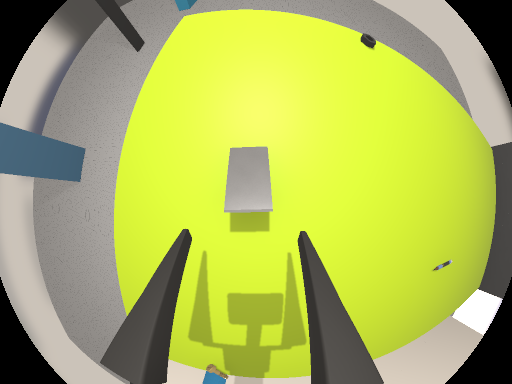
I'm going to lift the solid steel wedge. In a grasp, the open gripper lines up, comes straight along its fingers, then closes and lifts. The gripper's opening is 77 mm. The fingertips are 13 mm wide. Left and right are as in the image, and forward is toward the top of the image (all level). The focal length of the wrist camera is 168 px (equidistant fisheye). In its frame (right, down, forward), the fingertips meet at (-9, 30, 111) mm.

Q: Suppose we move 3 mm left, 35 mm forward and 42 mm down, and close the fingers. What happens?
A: It's held firmly, and lifts cleanly.
